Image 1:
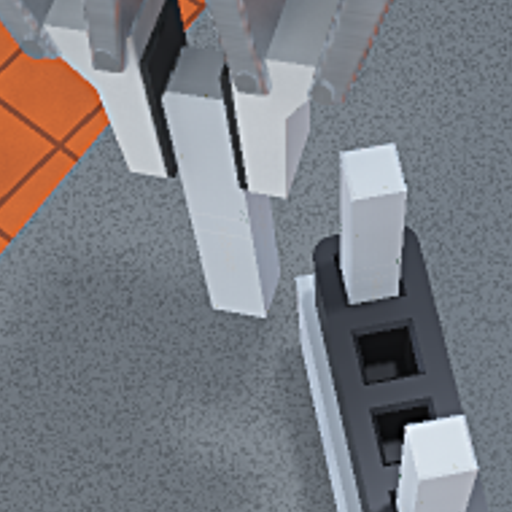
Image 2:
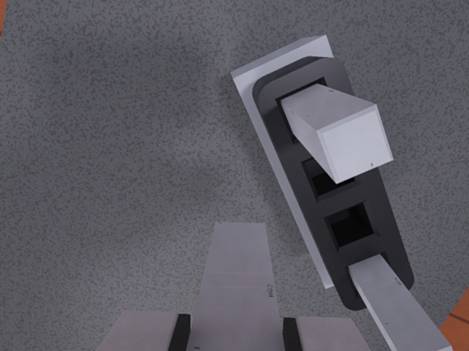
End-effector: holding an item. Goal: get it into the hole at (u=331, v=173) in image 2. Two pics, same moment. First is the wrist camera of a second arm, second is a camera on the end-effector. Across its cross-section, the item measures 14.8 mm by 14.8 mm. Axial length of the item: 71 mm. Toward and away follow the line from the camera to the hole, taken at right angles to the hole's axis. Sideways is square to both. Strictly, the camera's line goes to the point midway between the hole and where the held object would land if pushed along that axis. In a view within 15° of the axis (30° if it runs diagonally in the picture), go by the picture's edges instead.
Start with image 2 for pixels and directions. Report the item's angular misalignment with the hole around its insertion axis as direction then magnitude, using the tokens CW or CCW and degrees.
CW 26
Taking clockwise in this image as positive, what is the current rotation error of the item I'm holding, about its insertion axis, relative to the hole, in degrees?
+26°
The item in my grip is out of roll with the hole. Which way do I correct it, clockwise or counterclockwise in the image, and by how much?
Counterclockwise, by 26°.
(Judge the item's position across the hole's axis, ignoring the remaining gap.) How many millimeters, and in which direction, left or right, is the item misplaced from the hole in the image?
38.7 mm, left
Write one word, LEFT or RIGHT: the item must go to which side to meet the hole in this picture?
RIGHT
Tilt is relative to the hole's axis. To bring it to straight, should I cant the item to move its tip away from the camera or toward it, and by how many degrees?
Tip toward the camera, 7°
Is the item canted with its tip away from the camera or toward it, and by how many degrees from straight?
Tip away from the camera, 7°
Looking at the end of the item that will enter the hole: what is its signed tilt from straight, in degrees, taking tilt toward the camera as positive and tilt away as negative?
-7°
